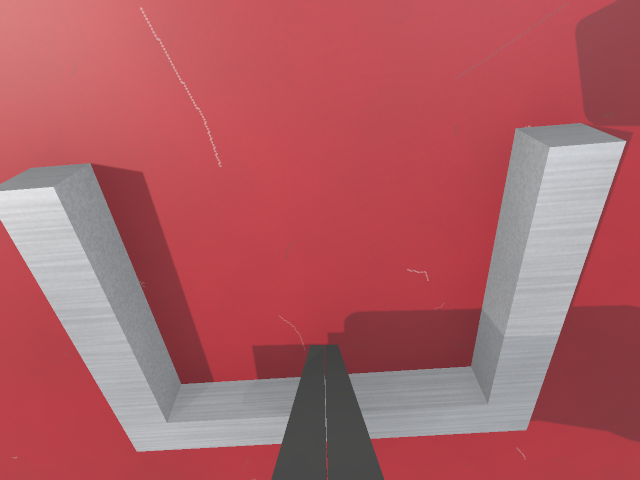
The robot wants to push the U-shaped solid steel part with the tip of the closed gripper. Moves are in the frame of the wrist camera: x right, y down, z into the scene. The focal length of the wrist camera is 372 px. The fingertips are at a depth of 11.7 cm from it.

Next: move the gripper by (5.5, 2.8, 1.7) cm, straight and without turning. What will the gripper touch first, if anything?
The U-shaped solid steel part

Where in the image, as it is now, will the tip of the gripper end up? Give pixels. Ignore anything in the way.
(475, 416)
